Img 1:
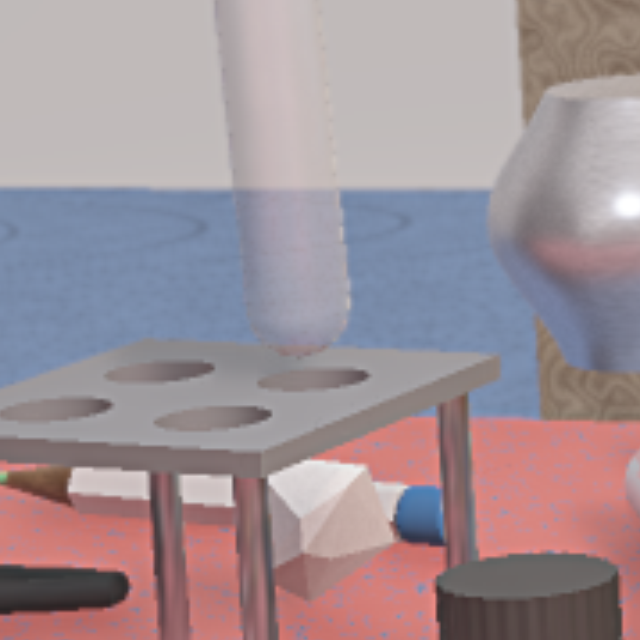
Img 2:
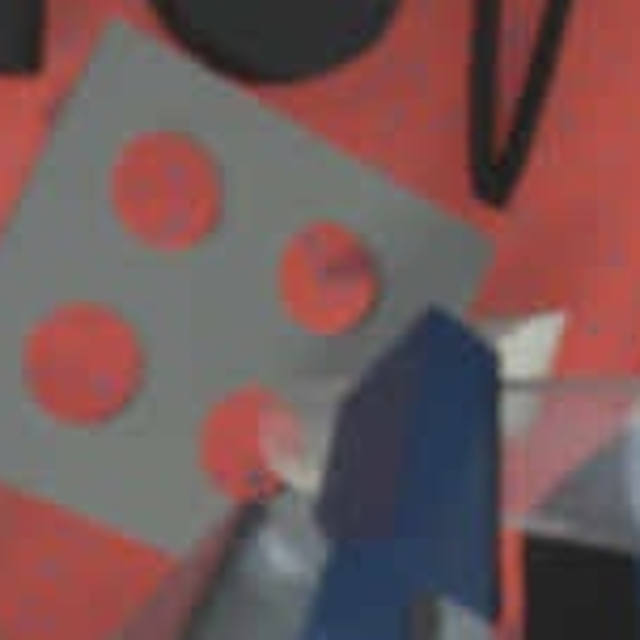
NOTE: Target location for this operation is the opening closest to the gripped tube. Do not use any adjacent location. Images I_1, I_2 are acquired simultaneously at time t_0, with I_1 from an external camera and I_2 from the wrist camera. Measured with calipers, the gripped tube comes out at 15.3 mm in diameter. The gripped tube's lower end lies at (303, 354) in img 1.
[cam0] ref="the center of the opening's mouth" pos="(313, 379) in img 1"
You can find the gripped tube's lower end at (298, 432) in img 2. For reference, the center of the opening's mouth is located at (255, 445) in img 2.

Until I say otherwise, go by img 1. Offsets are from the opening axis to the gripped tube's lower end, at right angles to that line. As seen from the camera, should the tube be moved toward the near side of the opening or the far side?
near
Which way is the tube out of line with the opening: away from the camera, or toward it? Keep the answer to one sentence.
It is out of line away from the camera.
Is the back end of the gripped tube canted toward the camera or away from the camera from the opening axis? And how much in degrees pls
toward, 3 deg
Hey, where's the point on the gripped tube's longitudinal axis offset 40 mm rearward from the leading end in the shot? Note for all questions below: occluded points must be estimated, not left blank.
(275, 87)
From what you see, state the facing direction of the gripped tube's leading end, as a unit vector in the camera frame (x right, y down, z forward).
[0.09, 0.98, 0.15]
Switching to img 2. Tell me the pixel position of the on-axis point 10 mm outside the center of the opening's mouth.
(279, 450)
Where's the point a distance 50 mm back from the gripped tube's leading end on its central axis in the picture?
(434, 444)
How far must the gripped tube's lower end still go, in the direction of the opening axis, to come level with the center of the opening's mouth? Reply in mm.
2.7 mm
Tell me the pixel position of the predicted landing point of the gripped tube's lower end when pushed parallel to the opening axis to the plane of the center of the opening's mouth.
(291, 431)
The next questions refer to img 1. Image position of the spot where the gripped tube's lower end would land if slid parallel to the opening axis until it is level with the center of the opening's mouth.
(304, 372)
